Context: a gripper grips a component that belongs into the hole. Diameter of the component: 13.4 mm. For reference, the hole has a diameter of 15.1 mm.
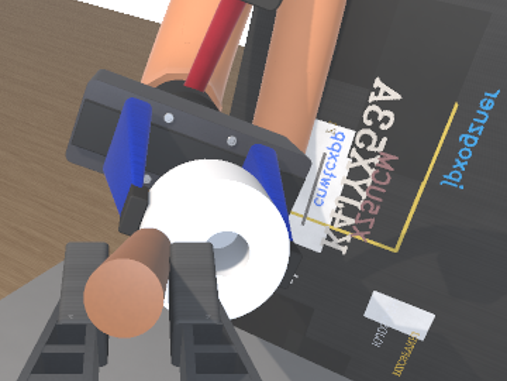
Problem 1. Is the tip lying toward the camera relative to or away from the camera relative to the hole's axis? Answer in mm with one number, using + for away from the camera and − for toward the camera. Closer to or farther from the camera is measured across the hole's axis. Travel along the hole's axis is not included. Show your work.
Tip at (148, 251), hole at (225, 254)
Gap along the axis ≈ 19.3 mm
Pushed straight in, it lands at (148, 230)
Its miss has a component of 36.8 px toward the camera
Scale that way ≈ 3.03 px/mm
Offset = 36.8 / 3.03 = 12.1 mm
So: -12.1

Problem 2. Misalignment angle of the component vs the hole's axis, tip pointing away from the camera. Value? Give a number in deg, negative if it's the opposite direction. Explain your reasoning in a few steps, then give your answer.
Tip at (148, 251)
50 mm back along its center line: (135, 276)
If it were straight, that would be at (148, 332)
The difference has a component of 54.6 px toward the camera
At about 4.39 px/mm, that's 54.6 / 4.39 = 12.4 mm
Its tail end leans asin(12.4 / 50) = 14° that way, so its tip points away from the camera
So: 14

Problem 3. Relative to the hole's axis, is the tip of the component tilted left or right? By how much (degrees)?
right, 1°

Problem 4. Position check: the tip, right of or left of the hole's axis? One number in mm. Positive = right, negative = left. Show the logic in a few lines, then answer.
Tip at (148, 251), hole at (225, 254)
Gap along the axis ≈ 19.3 mm
Pushed straight in, it lands at (148, 230)
Its miss has a component of 71.9 px left
Scale that way ≈ 3.22 px/mm
Offset = 71.9 / 3.22 = 22.3 mm
So: -22.3
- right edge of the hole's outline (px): (249, 250)
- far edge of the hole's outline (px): (229, 275)
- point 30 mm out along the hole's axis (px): (238, 292)
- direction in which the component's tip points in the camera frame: [0.07, -0.14, 0.99]
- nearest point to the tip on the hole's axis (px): (233, 277)
